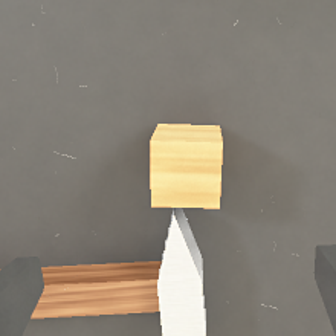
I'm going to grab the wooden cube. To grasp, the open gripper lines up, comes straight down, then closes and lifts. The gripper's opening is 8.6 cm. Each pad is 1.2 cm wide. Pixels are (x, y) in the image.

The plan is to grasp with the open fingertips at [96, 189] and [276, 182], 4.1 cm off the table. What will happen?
The fingers miss it, and close on air.
